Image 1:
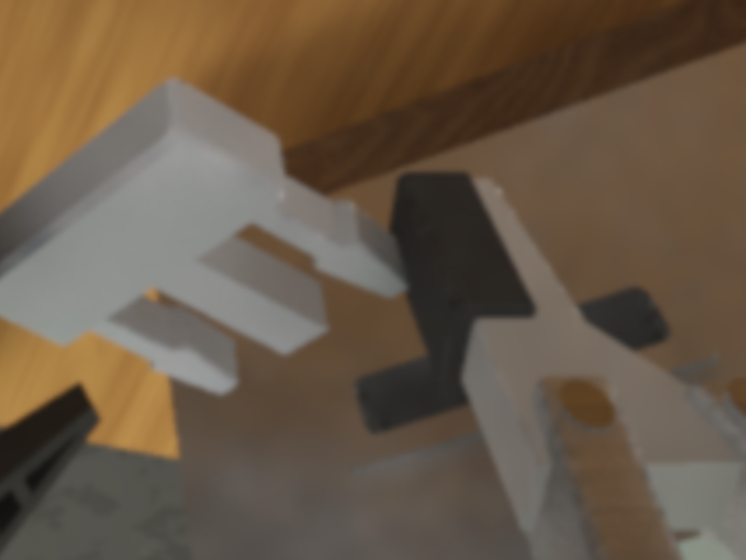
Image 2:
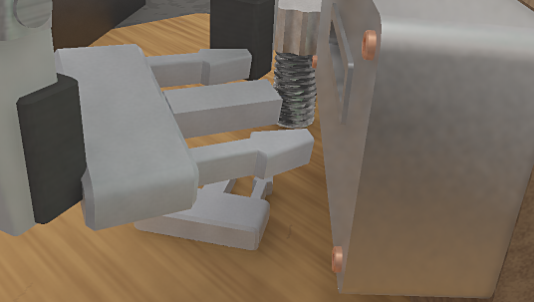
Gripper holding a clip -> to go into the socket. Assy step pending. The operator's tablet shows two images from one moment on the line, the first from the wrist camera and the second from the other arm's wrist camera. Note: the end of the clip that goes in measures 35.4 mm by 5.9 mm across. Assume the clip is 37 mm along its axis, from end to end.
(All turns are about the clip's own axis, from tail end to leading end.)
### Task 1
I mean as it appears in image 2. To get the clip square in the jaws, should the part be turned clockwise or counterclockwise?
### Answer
counterclockwise

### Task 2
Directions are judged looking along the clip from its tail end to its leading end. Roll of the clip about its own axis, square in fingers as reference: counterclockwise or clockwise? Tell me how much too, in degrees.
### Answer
clockwise, 8°
